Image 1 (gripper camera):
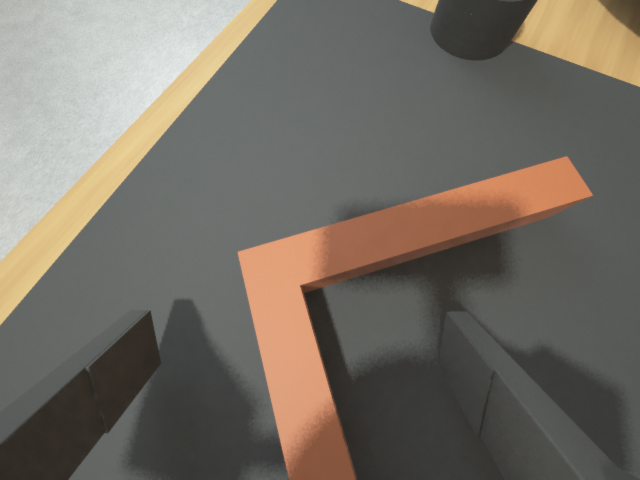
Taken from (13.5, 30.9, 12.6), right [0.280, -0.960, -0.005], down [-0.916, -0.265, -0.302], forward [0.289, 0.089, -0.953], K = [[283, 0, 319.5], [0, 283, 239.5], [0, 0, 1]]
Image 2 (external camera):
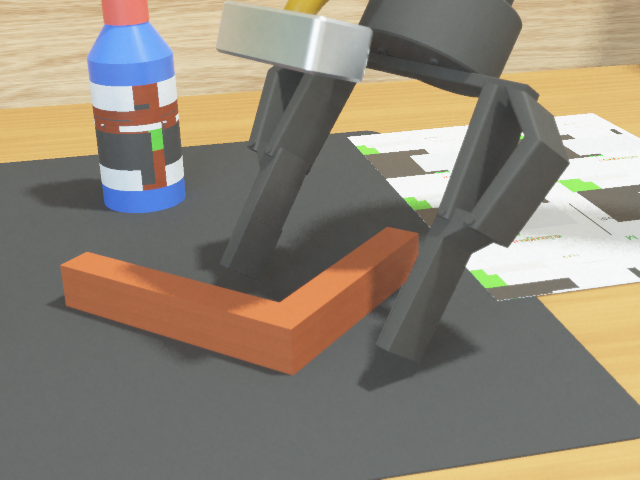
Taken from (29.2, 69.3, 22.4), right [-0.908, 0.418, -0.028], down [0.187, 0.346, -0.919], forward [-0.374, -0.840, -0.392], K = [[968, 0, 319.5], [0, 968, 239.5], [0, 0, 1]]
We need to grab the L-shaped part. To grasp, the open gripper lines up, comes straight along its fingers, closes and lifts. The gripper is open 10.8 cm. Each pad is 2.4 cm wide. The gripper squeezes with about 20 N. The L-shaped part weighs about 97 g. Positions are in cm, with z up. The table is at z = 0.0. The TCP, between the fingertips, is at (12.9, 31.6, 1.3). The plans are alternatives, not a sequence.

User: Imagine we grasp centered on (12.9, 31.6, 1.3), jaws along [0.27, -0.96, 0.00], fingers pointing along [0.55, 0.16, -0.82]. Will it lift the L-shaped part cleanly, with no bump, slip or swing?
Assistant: Yes

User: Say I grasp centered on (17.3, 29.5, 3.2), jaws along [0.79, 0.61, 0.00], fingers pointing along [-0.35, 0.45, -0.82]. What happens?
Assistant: The fingers miss it, and close on air.

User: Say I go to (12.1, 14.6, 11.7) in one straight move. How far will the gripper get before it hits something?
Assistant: About 16.8 cm
